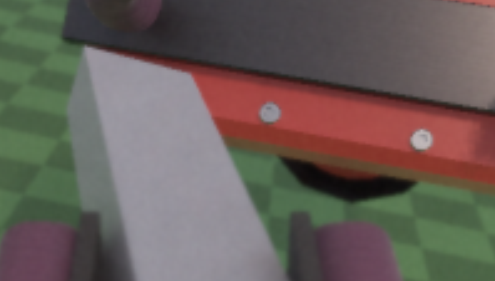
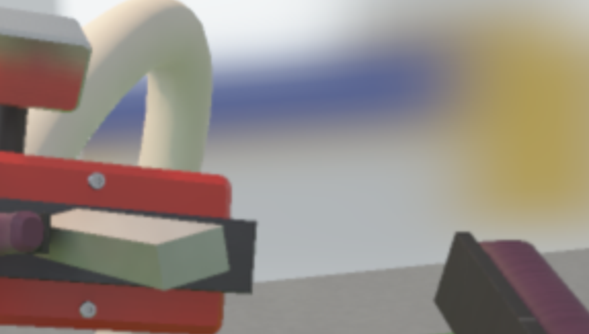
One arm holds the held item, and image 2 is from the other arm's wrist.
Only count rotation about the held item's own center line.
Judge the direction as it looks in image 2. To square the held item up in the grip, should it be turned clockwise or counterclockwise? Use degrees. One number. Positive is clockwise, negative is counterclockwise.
18
